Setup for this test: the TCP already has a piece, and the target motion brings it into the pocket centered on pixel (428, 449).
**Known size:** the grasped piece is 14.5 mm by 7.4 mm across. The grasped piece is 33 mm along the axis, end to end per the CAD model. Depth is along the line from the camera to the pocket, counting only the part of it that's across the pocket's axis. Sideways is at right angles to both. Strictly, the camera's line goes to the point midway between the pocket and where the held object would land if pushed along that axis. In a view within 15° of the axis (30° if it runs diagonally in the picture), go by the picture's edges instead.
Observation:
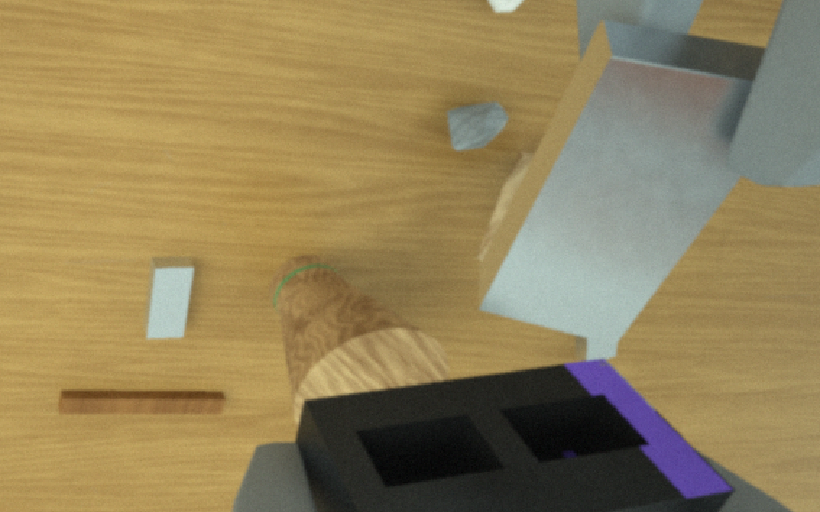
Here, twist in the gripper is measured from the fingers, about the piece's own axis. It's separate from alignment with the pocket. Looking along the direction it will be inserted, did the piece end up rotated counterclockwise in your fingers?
No

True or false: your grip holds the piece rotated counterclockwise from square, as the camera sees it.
False

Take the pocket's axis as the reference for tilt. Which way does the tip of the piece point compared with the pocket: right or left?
Left

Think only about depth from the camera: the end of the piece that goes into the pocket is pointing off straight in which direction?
Away from the camera

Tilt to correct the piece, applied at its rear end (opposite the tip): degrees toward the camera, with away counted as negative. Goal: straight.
-6°

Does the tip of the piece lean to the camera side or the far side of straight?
It leans to the far side, by 6°.

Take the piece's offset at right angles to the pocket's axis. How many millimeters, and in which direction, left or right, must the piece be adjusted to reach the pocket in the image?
6 mm, left

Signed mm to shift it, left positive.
6 mm

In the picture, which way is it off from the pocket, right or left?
right

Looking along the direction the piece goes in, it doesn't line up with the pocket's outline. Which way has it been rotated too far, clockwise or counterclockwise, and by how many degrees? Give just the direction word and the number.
clockwise 30

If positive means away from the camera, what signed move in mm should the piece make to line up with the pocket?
-11 mm

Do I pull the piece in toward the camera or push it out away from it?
Pull it in toward the camera, 11 mm.
